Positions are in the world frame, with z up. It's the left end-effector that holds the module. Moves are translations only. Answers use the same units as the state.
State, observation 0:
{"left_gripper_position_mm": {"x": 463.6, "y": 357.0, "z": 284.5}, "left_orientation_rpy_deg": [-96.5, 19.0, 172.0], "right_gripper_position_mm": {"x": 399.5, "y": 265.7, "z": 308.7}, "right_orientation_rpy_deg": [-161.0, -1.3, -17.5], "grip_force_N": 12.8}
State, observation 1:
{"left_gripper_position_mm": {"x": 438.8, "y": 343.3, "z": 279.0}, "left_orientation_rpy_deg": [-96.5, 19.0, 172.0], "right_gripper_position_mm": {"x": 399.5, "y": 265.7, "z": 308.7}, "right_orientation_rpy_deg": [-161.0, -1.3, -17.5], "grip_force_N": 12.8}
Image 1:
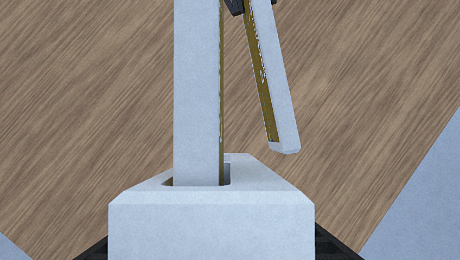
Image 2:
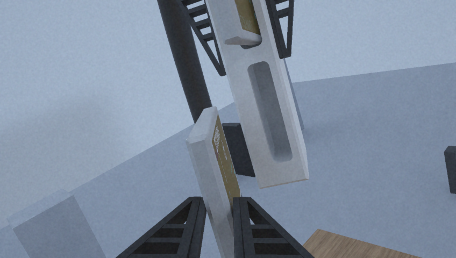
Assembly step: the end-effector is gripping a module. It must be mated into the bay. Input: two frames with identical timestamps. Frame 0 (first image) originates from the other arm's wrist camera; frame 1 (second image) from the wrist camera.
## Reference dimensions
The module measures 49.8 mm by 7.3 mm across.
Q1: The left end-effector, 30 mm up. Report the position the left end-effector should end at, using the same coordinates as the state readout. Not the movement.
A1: {"x": 438.8, "y": 343.3, "z": 309.0}
